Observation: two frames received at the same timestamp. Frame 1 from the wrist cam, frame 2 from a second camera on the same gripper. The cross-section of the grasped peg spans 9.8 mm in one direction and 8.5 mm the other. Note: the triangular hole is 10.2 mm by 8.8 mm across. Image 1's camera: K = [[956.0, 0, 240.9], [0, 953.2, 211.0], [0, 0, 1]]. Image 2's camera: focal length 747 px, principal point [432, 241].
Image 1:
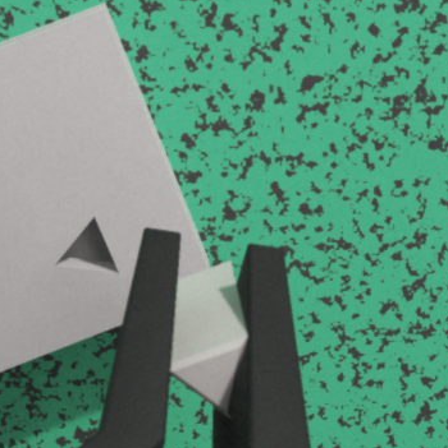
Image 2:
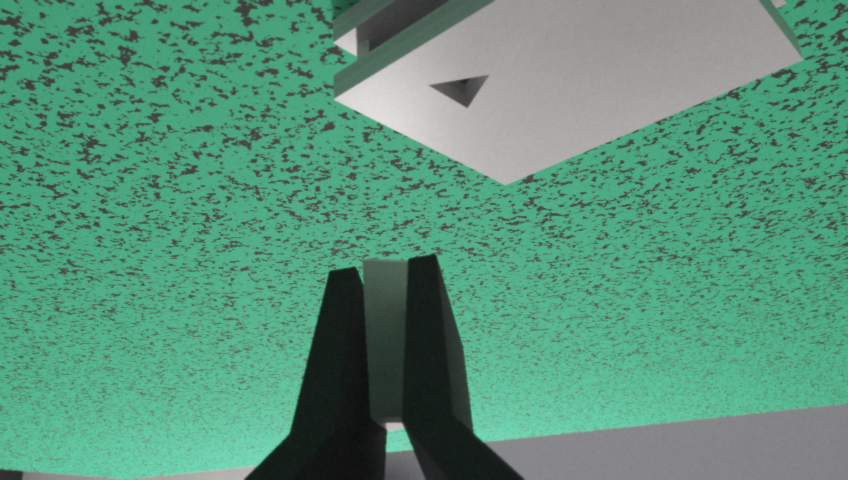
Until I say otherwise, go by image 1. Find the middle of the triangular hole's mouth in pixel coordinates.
[89, 251]
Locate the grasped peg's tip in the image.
[202, 290]
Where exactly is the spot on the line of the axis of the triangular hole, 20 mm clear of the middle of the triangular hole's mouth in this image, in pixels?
[84, 296]
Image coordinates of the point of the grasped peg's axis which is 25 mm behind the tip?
[212, 375]
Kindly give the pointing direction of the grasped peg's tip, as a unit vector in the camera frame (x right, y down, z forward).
[-0.08, -0.28, 0.96]
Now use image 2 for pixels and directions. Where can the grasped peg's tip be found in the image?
[387, 264]
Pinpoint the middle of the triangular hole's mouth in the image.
[461, 89]
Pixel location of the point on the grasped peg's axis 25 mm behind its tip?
[398, 422]
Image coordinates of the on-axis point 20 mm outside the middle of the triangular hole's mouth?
[471, 200]
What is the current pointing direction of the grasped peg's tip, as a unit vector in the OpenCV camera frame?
[-0.09, -0.91, 0.40]
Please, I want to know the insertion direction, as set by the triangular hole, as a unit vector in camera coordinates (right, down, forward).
[-0.06, -0.92, 0.38]
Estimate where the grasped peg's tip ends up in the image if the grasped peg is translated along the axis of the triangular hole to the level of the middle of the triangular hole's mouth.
[381, 120]
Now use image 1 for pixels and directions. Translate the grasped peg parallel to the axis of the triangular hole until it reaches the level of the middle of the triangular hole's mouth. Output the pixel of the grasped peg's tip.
[188, 232]
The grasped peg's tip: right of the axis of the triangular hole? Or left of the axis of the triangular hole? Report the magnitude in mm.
right, 15.7 mm
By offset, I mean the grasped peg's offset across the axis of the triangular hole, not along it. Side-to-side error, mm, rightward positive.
15.7 mm
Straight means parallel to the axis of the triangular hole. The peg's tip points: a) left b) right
b
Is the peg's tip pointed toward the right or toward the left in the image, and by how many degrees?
Toward the right, 2°
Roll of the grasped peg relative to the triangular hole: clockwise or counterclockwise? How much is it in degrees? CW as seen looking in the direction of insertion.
clockwise, 31°
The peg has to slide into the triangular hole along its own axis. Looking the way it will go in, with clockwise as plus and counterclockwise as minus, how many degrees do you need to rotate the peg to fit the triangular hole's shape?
-31°
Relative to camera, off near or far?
Near
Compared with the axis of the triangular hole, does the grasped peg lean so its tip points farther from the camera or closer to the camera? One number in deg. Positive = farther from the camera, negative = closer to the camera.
-1
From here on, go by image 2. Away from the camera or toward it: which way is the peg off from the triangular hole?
away
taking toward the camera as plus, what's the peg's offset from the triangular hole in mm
-8.0 mm
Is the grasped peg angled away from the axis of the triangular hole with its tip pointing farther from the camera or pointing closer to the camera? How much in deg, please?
farther, 1°
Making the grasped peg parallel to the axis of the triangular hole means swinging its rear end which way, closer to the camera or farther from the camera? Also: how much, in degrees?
farther, 1°
